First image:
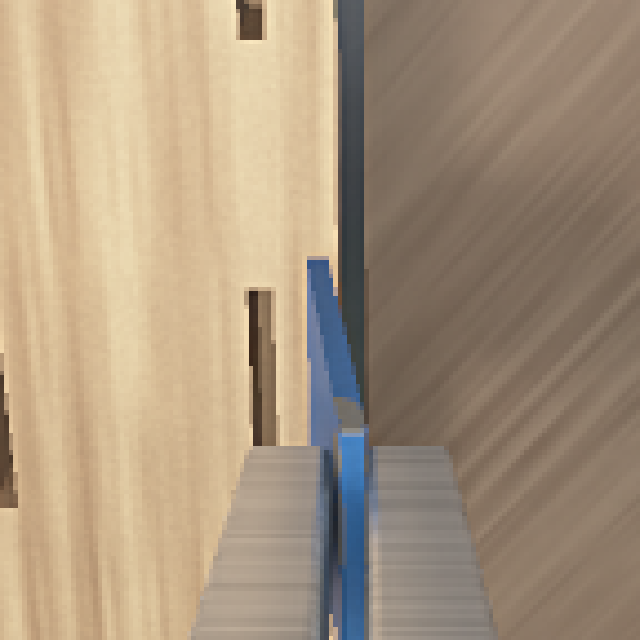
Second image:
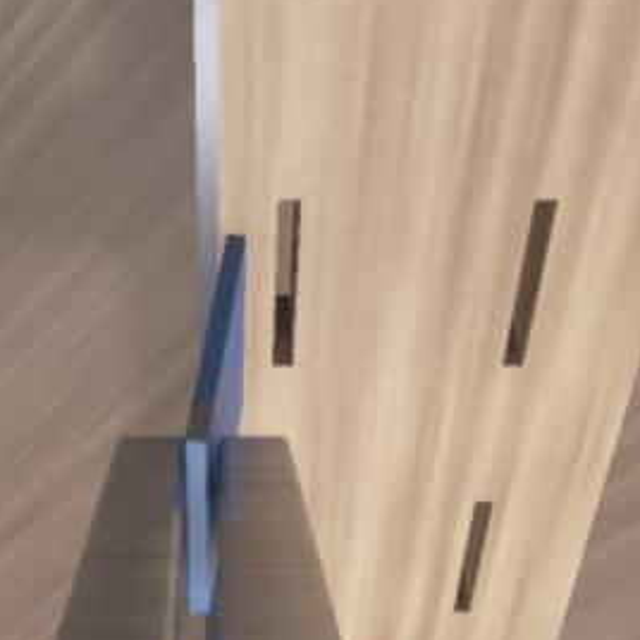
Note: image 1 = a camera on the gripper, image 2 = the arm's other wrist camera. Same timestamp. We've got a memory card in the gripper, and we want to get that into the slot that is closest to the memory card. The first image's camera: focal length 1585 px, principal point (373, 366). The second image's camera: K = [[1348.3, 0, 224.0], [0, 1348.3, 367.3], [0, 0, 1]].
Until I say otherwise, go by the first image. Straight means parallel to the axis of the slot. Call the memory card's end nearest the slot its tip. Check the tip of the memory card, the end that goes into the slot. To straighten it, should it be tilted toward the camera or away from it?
Away from it
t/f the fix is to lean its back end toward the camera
true
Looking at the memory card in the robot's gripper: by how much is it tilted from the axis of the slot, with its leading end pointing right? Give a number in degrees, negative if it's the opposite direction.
-7.2
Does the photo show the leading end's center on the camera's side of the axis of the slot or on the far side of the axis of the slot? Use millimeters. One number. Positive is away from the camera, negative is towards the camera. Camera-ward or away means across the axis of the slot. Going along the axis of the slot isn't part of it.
-5
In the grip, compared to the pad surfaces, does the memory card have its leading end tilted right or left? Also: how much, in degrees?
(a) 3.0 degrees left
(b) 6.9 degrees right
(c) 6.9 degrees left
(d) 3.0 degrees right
c
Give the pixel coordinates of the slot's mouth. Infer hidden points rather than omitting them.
(263, 401)
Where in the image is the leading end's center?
(318, 368)
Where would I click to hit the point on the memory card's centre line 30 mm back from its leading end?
(351, 544)
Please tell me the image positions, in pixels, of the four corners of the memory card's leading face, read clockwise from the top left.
(305, 258), (327, 257), (330, 470), (309, 471)
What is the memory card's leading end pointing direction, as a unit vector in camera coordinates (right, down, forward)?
[-0.12, -0.48, 0.87]
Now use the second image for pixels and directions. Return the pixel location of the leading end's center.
(235, 321)
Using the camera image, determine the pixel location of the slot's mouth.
(285, 288)
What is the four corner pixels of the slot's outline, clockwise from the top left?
(277, 199), (301, 199), (293, 367), (272, 367)
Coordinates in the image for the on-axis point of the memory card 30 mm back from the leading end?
(200, 517)
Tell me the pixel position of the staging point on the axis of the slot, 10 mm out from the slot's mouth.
(289, 350)
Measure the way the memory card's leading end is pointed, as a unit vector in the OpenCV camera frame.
[0.12, -0.65, 0.75]
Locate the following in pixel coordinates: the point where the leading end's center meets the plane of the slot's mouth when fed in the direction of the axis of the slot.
(235, 315)
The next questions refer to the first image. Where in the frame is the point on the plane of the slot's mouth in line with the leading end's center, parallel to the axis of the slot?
(318, 364)
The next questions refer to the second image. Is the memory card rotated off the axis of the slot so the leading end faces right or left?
right
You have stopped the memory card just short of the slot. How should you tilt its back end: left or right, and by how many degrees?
Right, 6.7°
